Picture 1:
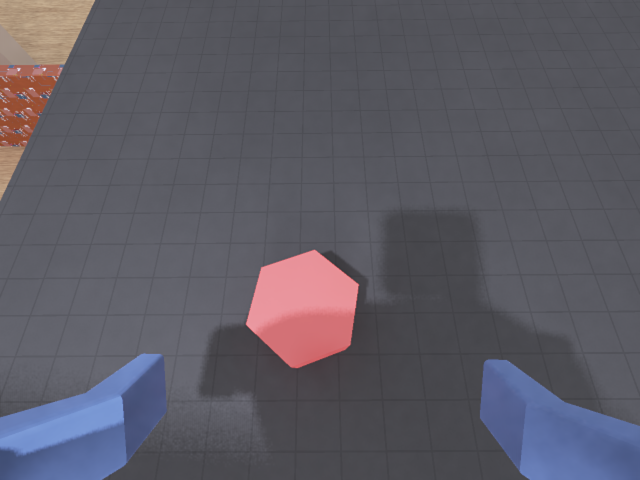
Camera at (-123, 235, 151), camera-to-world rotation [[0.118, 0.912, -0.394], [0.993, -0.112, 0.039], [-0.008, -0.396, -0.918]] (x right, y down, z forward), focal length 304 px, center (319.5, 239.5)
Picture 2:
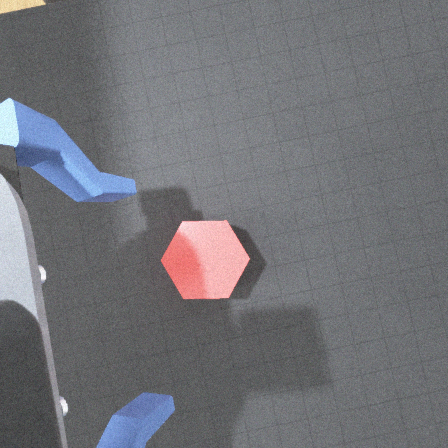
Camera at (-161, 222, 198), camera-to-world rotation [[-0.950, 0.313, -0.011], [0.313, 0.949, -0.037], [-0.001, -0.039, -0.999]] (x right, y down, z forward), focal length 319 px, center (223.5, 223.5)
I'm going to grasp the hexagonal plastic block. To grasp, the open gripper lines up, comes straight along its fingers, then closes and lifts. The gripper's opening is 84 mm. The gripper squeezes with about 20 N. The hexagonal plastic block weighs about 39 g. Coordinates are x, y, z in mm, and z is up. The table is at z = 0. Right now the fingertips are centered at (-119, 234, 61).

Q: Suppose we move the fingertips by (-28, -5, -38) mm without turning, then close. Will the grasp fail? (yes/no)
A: no

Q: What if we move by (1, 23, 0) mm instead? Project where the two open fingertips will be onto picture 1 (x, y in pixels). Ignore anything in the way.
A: (250, 379) and (566, 385)

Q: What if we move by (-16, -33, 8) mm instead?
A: (29, 333) and (351, 338)
